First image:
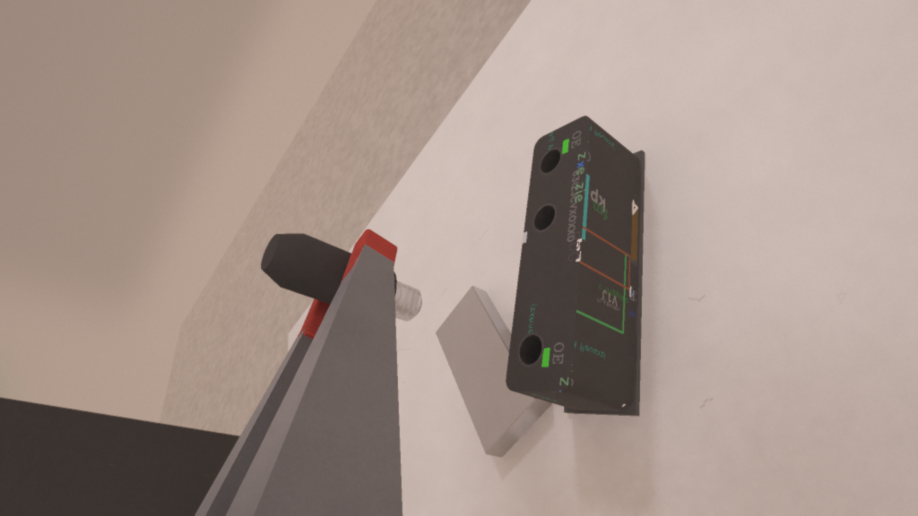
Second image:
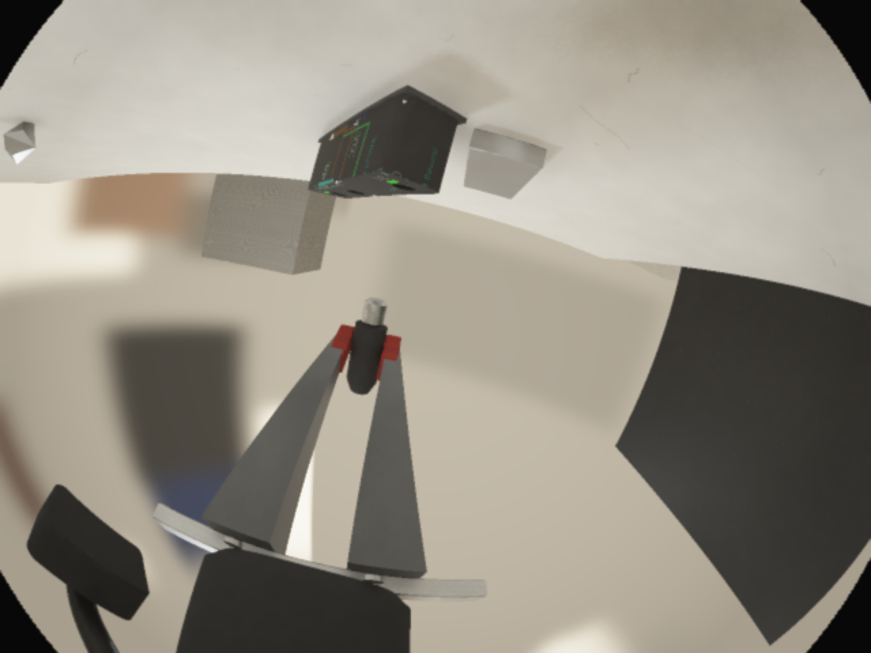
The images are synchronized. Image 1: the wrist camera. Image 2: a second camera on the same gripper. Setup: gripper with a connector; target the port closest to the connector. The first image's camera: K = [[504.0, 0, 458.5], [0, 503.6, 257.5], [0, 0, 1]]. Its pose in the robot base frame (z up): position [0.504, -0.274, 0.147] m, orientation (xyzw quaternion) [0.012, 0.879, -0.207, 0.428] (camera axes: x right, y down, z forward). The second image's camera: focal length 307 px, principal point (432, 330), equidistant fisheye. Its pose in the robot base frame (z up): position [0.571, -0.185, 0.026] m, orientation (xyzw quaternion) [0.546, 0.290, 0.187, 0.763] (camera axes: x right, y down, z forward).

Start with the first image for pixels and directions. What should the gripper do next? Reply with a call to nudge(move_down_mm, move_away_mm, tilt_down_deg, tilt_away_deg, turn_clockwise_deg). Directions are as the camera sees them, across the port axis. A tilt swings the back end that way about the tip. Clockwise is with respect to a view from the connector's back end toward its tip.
nudge(0.0, 0.0, 0, 0, 0)
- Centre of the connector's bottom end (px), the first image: (415, 306)
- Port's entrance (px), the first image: (530, 349)
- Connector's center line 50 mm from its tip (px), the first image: (281, 256)
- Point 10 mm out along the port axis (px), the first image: (514, 343)
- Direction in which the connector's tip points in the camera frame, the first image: [0.76, 0.36, 0.55]
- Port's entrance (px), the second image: (403, 187)
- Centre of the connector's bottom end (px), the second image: (377, 299)
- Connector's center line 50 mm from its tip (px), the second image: (360, 384)
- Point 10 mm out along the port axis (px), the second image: (398, 205)
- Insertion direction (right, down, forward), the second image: [0.24, -0.94, -0.23]
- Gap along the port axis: 60.3 mm
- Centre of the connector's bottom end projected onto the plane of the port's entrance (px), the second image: (403, 187)
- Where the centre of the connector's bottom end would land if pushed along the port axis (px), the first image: (530, 349)
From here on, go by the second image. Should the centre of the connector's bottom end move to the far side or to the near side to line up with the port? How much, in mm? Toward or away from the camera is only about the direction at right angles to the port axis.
Near side, 0.1 mm
